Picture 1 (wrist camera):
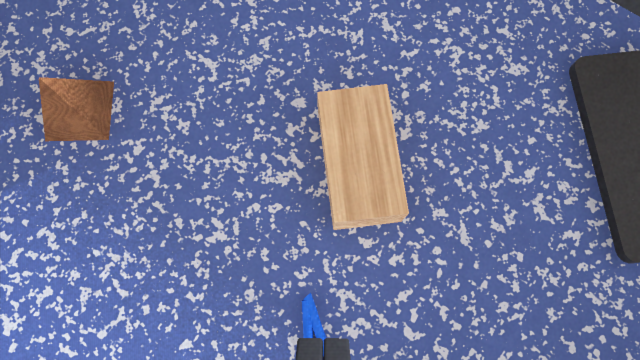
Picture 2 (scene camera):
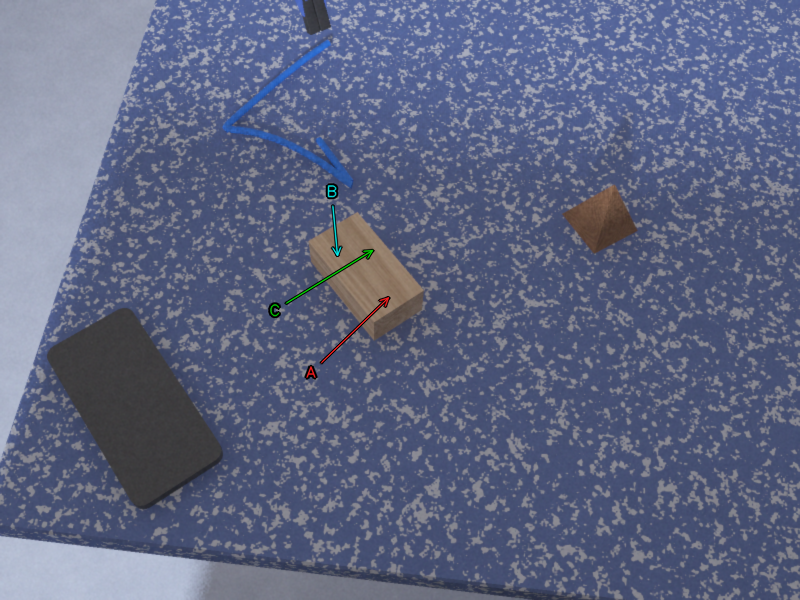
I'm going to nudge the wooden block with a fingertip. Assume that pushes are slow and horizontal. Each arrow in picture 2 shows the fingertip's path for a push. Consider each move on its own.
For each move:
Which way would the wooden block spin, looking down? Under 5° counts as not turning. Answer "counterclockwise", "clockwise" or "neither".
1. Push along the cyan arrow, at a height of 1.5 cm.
counterclockwise
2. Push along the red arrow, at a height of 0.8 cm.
counterclockwise
